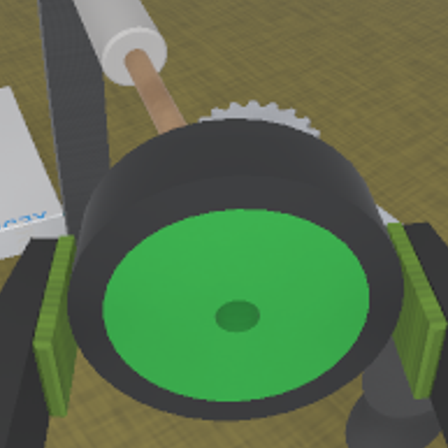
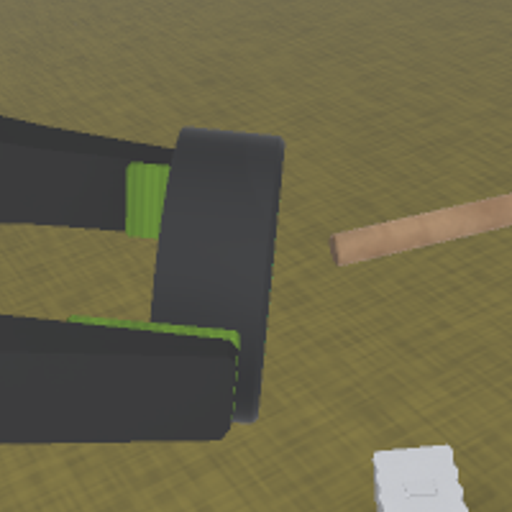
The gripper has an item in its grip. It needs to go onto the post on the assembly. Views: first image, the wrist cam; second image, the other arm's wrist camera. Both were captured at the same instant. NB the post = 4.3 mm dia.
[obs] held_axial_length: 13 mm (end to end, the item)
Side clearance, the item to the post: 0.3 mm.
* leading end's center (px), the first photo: x=230, y=246
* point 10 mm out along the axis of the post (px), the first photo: x=235, y=242
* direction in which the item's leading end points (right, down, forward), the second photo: [1.00, 0.10, 0.02]
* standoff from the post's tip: 9 mm
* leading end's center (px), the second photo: x=271, y=278
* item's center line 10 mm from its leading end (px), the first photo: x=235, y=297
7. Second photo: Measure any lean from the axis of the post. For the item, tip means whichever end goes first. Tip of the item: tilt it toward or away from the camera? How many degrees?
Away, 10°
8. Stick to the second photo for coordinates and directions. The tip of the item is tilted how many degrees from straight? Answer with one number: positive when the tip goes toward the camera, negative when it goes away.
+10°
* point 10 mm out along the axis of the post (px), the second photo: x=261, y=267
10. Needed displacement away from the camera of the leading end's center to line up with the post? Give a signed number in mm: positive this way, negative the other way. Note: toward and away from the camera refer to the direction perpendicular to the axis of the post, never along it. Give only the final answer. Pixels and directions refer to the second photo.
-1
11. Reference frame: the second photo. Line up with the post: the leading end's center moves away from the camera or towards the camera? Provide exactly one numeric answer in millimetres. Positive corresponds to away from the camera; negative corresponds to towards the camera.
-1
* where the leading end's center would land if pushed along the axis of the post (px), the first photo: x=206, y=202
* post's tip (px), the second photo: x=333, y=250
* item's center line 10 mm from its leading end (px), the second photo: x=196, y=270
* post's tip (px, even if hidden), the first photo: x=207, y=192
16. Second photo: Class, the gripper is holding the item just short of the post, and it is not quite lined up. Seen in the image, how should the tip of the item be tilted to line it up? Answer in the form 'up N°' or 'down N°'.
up 19°
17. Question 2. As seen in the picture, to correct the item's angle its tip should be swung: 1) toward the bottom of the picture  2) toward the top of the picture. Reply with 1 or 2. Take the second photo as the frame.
2
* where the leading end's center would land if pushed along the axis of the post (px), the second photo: x=334, y=263
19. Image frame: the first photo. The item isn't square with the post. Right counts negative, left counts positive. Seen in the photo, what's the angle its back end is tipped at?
13°
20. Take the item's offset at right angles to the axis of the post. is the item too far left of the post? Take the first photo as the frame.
yes
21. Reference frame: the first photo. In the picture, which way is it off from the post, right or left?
left
